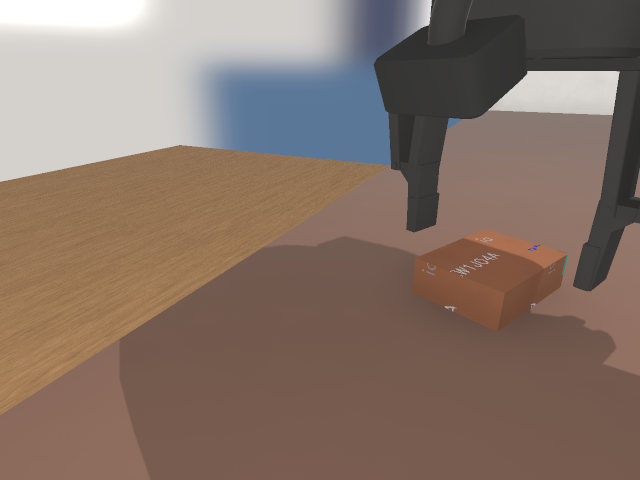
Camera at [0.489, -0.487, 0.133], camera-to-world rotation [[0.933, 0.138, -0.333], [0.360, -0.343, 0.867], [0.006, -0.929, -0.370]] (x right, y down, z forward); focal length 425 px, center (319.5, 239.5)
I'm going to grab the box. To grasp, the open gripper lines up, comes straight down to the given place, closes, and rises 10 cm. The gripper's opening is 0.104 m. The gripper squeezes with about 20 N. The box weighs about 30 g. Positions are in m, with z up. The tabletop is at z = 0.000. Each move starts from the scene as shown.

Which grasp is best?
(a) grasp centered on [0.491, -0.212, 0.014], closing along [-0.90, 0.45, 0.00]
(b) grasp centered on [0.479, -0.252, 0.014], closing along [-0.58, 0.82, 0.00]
(a)
